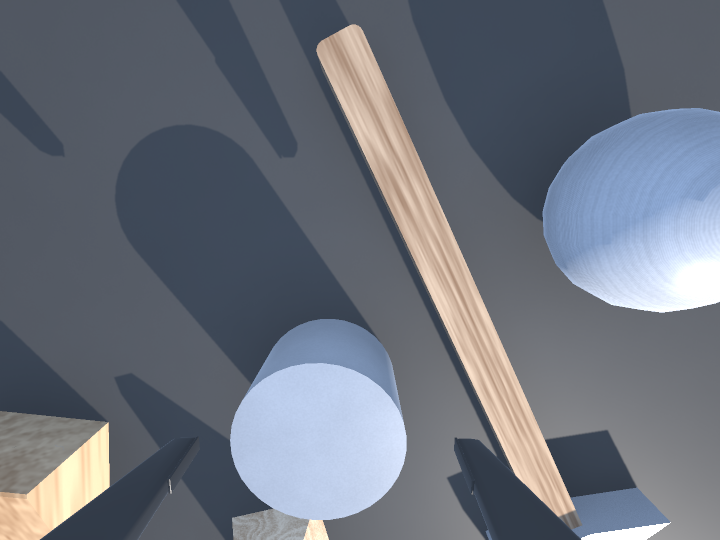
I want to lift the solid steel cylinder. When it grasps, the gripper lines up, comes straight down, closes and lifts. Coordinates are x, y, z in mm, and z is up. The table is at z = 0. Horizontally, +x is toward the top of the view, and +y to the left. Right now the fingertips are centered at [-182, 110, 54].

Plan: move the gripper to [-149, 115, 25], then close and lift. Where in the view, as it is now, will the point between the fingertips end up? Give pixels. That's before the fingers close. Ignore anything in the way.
[319, 319]

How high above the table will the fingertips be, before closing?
25 mm

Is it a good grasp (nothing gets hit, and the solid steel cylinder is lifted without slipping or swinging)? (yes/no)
no
